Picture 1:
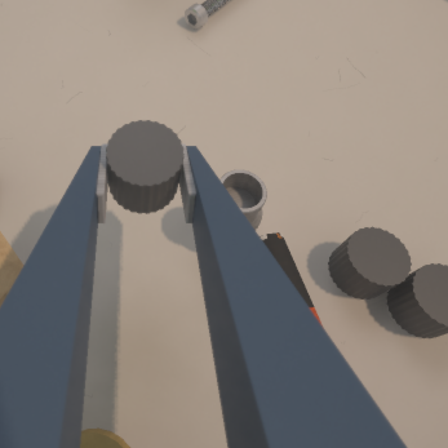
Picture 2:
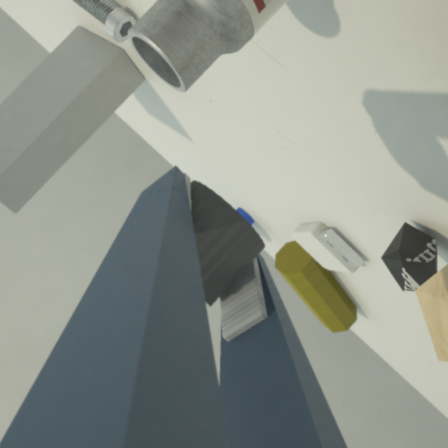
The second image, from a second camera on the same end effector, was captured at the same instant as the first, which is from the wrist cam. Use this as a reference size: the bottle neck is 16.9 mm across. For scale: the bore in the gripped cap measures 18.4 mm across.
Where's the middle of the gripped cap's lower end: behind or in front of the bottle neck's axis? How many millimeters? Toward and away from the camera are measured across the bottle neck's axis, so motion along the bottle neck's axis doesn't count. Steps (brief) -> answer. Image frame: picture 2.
Picture 2: leading end at (228, 214), bottle neck at (156, 62)
Picture 1: leading end at (143, 182), bottle neck at (242, 190)
Let g be the gap along the axis, d the offset away from picture 2's camera, and s the offset to the right in picture 2
s ≈ 33.6 mm
In picture 2 it looks 11.6 mm out along the axis: 0.97 g + 0.23 d - 0.03 s = 11.6
In picture 1 it looks -28.7 mm across the axis (right is positive): -0.72 d - 0.69 s = -28.7
Solving: g = 11.2 mm, d = 7.7 mm
Final answer: Behind, 7.7 mm
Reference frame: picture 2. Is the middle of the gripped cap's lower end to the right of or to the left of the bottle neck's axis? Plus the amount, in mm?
Right, 33.6 mm
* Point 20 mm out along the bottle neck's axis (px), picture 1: (256, 158)
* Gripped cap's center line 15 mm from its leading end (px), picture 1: (144, 157)
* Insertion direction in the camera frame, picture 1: [0.00, 0.52, 0.86]
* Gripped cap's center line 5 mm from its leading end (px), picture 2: (213, 230)
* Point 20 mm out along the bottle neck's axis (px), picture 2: (89, 131)
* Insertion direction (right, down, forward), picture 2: [0.68, -0.73, 0.06]
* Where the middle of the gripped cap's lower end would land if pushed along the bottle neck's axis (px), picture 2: (261, 178)
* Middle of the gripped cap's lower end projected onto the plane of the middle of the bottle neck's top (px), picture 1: (142, 198)
